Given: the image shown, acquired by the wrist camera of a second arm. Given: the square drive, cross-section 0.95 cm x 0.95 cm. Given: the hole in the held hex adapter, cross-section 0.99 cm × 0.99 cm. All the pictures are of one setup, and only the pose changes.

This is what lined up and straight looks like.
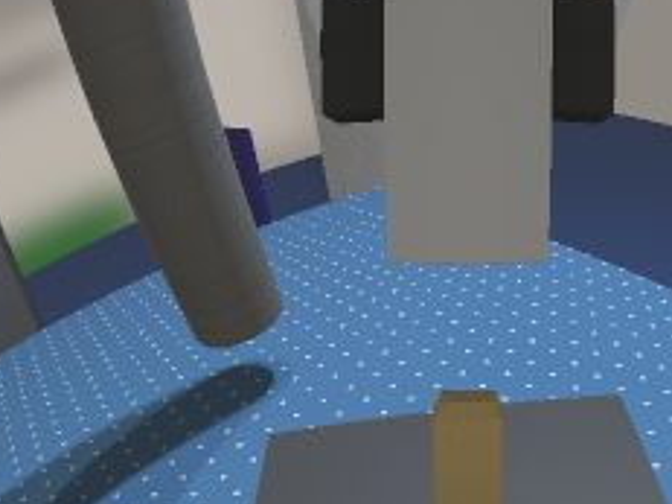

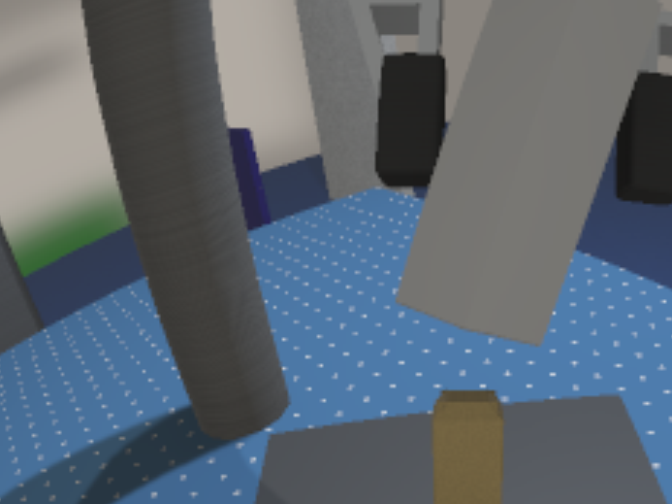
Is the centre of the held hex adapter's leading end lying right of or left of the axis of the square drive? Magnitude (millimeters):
right, 0.4 mm
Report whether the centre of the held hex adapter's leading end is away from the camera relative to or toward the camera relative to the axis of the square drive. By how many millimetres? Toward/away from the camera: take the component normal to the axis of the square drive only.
away, 1.5 mm
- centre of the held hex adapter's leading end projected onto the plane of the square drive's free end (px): [470, 393]
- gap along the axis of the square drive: 10.6 mm

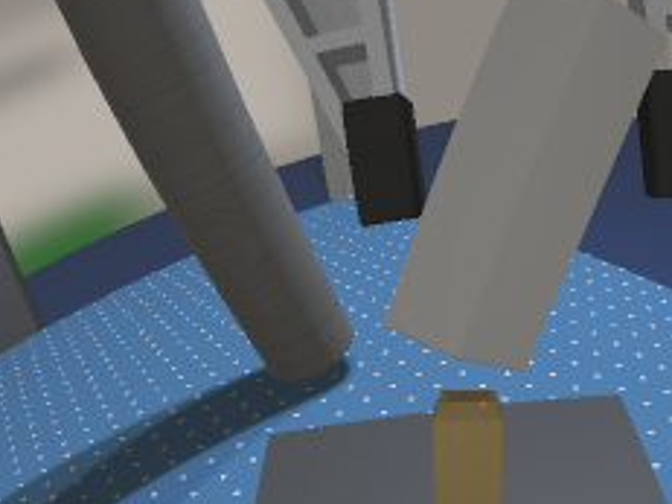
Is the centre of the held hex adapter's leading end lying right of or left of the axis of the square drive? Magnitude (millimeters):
left, 1.8 mm
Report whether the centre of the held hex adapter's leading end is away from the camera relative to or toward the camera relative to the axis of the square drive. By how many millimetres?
away, 1.8 mm
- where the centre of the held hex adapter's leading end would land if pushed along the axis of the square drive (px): [454, 392]
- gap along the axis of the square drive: 7.7 mm

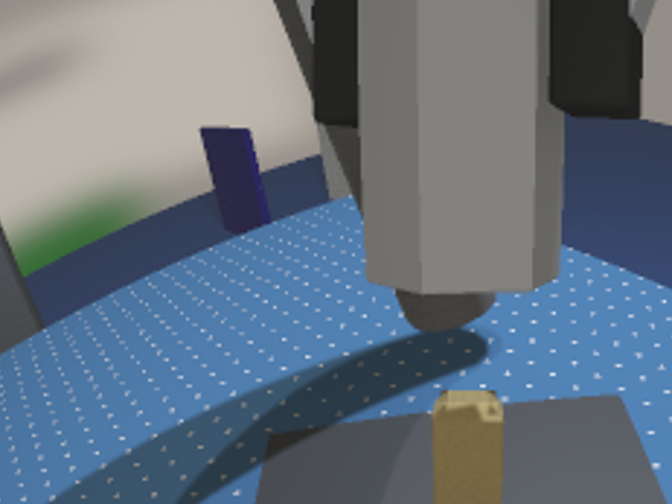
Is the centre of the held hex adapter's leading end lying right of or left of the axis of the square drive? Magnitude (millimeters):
left, 0.4 mm
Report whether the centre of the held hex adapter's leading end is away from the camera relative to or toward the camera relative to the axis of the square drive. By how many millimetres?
toward, 10.4 mm
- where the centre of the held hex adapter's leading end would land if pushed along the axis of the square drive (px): [464, 421]
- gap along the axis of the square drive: 17.4 mm

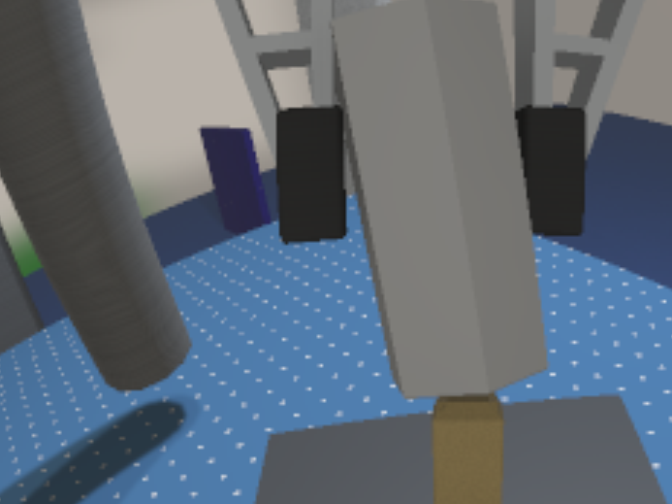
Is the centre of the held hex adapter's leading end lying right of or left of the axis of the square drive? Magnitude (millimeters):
0.0 mm
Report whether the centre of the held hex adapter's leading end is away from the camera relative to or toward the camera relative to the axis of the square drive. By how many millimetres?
0.0 mm
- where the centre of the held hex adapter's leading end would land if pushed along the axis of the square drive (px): [467, 396]
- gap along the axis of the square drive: 3.2 mm

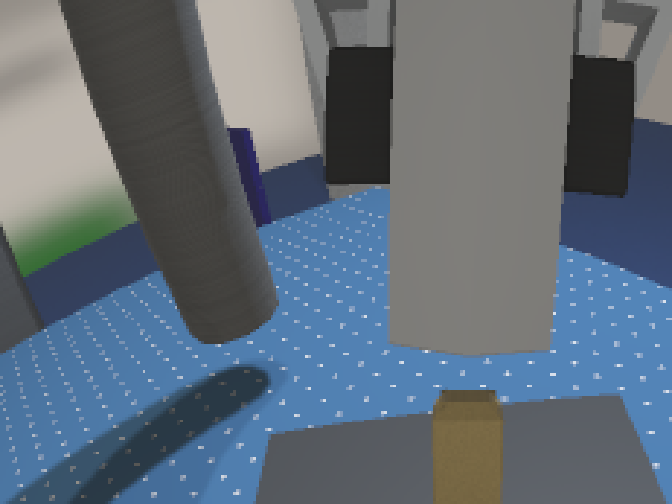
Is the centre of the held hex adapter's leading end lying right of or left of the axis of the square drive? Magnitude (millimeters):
right, 0.1 mm
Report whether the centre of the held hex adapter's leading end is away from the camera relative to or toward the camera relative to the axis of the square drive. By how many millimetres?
toward, 4.1 mm
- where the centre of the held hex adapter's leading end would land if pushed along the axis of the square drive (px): [468, 405]
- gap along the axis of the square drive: 9.2 mm

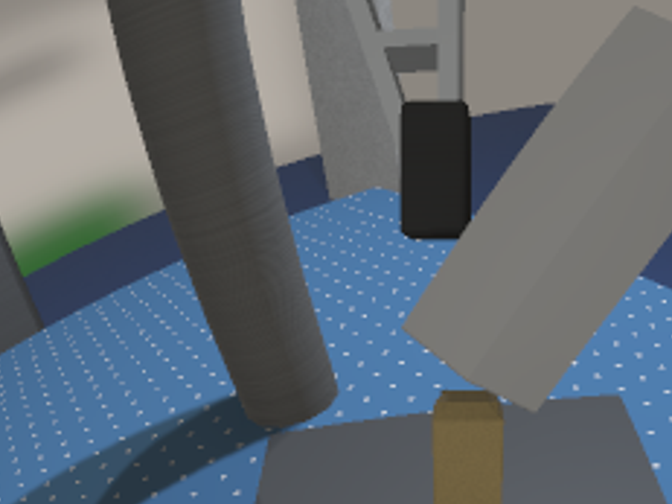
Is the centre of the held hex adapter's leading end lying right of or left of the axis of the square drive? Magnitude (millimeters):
right, 0.3 mm
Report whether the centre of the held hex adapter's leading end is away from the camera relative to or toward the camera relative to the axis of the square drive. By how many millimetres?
toward, 4.3 mm
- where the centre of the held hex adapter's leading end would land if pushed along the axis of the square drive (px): [470, 405]
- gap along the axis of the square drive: 5.9 mm

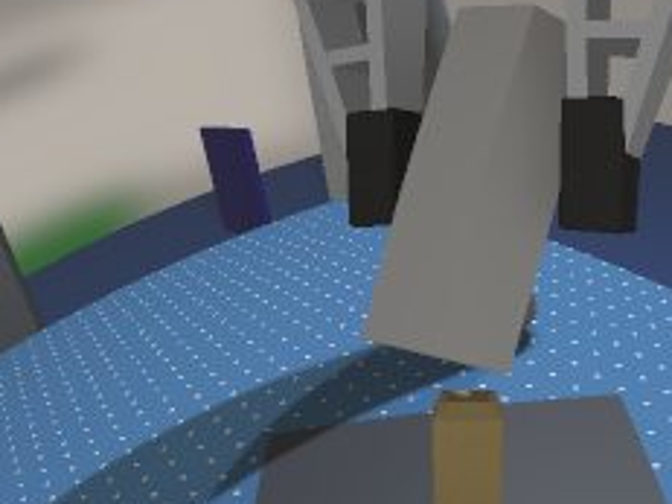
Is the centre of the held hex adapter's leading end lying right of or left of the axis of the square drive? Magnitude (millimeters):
left, 4.2 mm
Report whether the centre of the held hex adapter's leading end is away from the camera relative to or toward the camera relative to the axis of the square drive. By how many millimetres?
away, 0.5 mm
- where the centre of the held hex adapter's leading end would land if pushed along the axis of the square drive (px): [437, 395]
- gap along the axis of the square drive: 5.6 mm
